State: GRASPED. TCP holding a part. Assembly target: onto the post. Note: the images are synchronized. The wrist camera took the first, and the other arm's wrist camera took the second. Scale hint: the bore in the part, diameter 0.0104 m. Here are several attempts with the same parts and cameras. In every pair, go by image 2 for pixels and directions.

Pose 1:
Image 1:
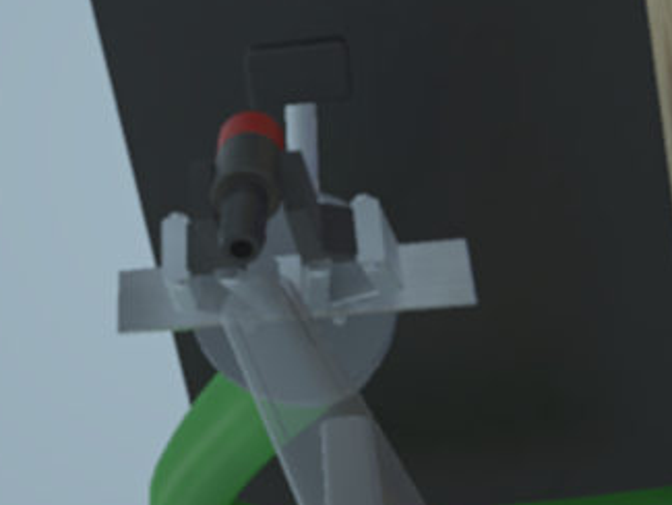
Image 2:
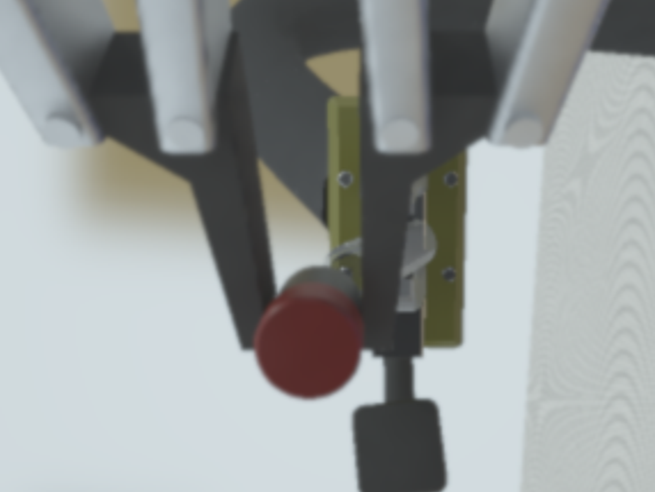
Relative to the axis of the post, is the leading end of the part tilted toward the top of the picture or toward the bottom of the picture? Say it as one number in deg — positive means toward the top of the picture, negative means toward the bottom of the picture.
-1
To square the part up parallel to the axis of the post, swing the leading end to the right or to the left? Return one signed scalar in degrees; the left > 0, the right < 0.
-21
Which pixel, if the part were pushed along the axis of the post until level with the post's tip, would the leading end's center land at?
(347, 291)
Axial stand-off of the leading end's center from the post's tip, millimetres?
18.0 mm

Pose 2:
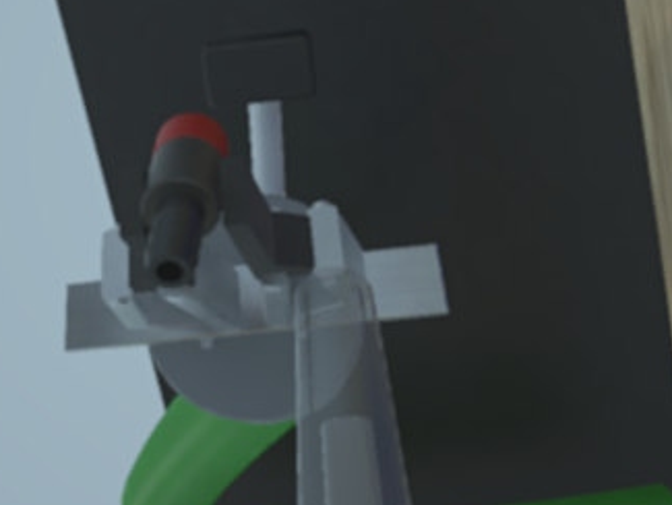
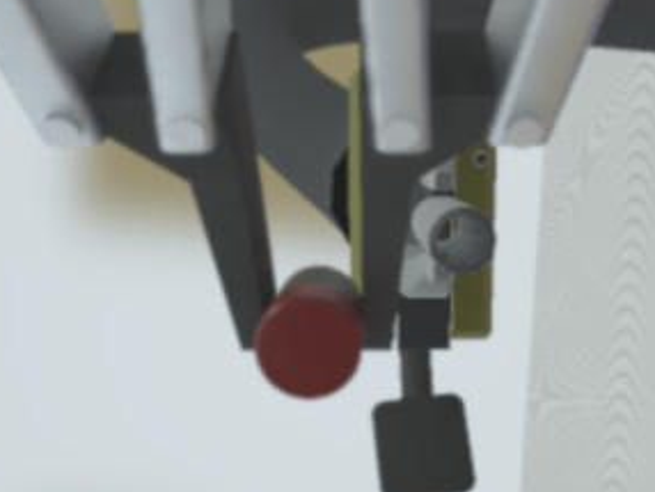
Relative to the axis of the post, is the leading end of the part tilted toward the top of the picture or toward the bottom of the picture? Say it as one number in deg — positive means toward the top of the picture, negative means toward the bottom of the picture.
3
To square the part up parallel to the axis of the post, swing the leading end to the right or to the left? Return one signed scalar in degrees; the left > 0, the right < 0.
1
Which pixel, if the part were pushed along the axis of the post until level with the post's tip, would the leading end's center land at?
(462, 241)
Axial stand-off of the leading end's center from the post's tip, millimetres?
0.5 mm

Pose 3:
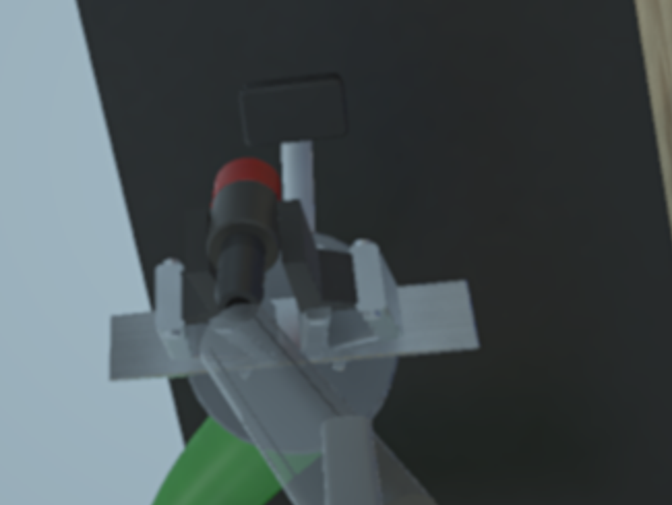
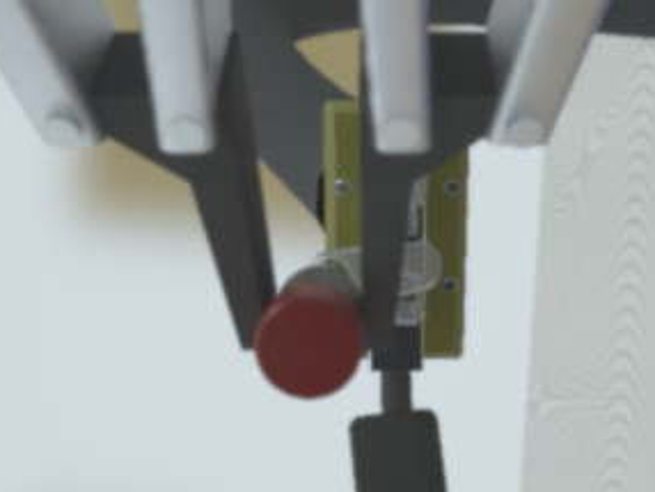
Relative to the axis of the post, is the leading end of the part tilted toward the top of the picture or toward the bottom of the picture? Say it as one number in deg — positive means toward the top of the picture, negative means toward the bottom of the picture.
5
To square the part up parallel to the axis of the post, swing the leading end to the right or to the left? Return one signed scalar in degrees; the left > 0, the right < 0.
-27
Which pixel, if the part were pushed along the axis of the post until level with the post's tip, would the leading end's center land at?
(328, 293)
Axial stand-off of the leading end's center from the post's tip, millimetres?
10.5 mm

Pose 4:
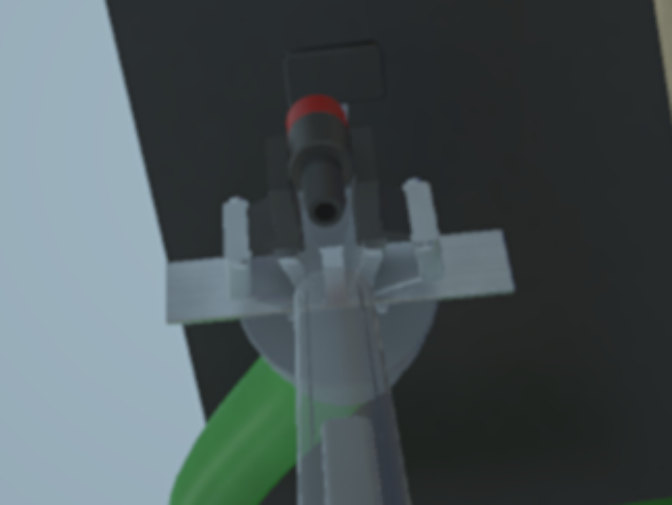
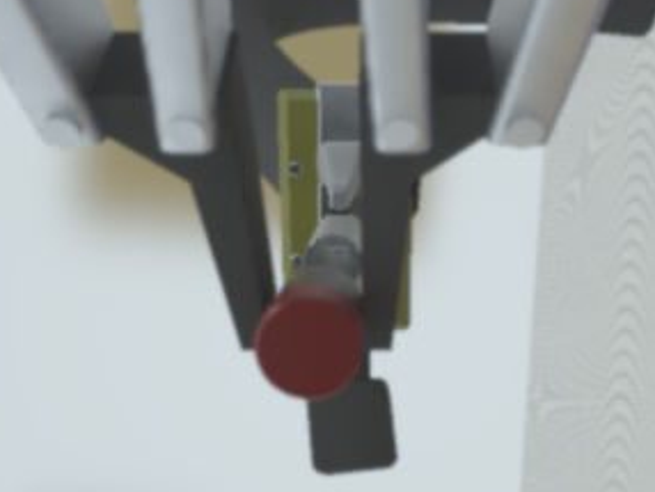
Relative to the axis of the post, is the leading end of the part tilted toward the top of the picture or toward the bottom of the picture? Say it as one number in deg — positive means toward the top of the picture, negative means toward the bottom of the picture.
0
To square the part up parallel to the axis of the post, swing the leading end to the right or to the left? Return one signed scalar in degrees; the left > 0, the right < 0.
0
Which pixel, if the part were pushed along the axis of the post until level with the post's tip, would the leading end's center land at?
(325, 286)
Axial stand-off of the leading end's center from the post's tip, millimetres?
28.4 mm
